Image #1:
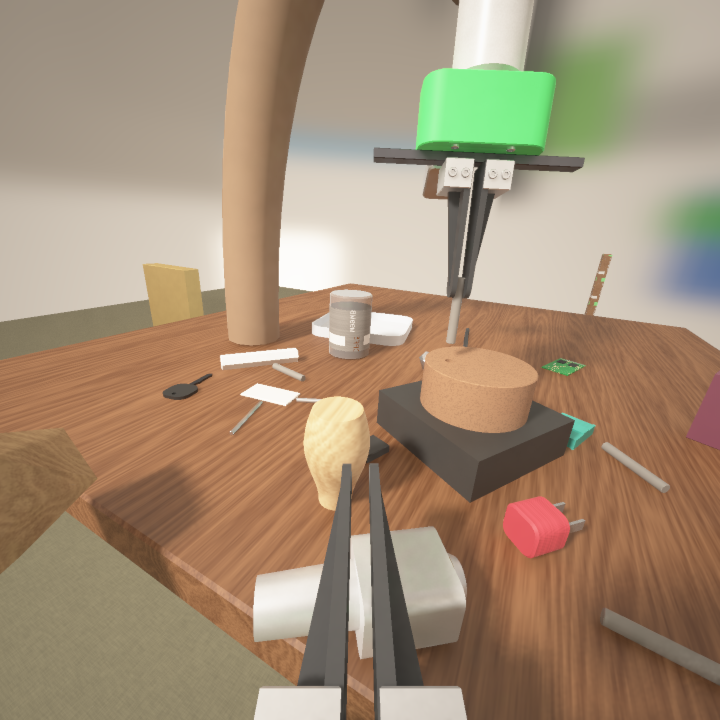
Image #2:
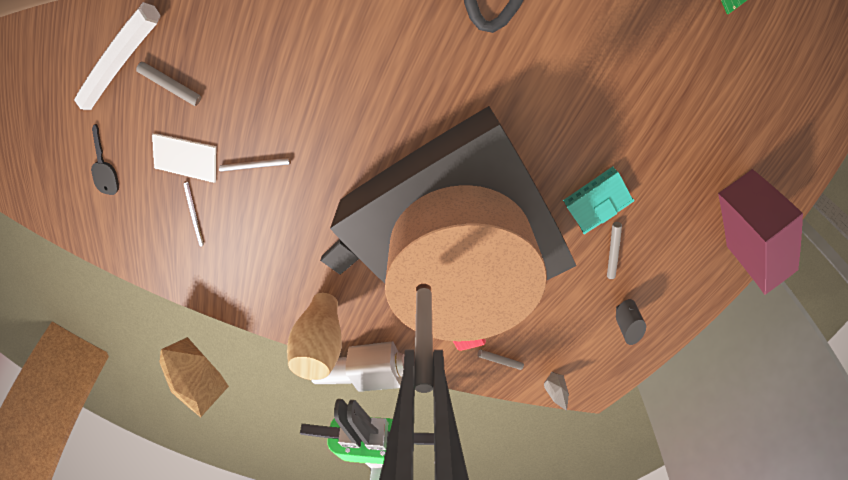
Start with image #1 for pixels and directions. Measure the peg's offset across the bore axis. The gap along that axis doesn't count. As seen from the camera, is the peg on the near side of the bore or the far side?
far
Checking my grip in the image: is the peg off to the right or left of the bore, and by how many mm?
Left, 2 mm
